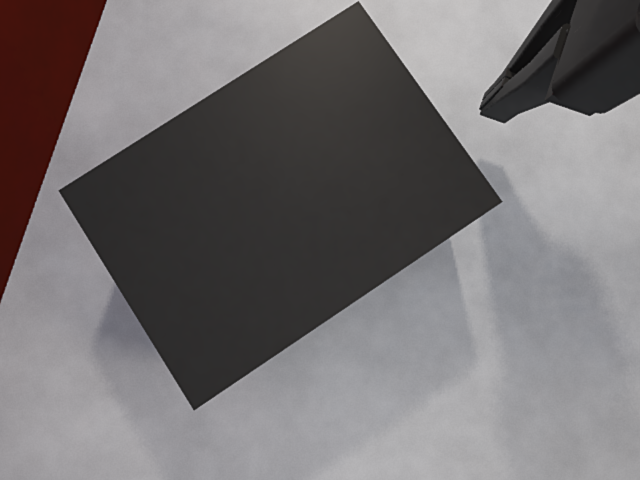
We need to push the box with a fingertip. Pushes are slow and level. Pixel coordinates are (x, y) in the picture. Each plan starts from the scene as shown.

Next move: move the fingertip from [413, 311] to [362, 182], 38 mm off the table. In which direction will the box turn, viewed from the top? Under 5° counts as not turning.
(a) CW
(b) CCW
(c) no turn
b

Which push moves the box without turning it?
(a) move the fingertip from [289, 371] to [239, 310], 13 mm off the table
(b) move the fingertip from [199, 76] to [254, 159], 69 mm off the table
(b)

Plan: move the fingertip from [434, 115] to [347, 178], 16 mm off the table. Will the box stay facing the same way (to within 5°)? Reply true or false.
true

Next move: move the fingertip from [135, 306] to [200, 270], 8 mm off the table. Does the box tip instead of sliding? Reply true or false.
false

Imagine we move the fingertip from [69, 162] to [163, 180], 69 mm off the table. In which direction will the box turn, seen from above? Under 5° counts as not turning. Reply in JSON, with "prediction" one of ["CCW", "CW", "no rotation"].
{"prediction": "CCW"}

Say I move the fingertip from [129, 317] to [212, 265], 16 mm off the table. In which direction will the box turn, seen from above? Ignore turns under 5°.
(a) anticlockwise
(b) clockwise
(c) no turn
c

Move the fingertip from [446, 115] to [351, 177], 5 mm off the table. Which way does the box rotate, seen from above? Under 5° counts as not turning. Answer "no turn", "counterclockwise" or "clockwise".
no turn

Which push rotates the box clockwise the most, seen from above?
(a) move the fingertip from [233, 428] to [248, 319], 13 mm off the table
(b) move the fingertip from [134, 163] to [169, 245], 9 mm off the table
(a)
